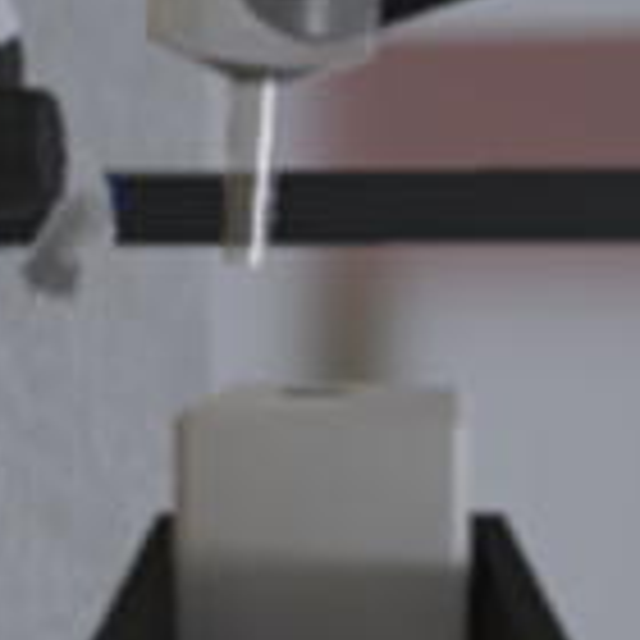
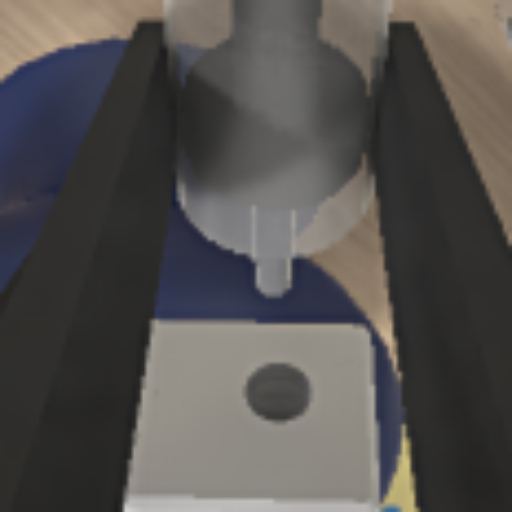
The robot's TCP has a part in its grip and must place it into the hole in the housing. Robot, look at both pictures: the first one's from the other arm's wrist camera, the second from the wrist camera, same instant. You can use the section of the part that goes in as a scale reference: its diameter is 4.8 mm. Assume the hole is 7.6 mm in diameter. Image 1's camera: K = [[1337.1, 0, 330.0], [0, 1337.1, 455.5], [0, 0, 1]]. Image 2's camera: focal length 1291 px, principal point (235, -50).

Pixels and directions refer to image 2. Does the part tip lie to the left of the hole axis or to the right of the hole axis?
Left
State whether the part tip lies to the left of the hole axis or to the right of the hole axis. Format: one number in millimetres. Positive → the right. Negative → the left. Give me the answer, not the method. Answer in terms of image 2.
-1
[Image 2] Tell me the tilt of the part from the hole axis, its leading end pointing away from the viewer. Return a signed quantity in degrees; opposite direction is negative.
4
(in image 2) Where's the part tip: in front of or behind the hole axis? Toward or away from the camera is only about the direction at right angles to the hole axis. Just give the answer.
Behind
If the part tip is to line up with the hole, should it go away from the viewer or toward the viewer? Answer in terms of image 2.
Toward
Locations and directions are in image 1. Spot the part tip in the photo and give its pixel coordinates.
(245, 263)
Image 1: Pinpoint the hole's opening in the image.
(316, 392)
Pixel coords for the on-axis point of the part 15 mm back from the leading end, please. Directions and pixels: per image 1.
(257, 92)
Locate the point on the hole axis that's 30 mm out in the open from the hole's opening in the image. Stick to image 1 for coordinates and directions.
(321, 53)
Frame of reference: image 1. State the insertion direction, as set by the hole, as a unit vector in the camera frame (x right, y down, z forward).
[-0.01, 0.99, 0.13]
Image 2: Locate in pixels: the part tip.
(273, 281)
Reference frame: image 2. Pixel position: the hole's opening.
(278, 391)
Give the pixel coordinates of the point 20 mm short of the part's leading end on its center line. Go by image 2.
(274, 169)
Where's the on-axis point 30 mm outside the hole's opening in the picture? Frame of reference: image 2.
(282, 219)
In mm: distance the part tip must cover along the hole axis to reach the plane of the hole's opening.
12 mm
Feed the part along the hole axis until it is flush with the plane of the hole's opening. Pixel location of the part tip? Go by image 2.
(272, 342)
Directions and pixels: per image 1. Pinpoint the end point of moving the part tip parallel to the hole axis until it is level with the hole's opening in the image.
(244, 391)
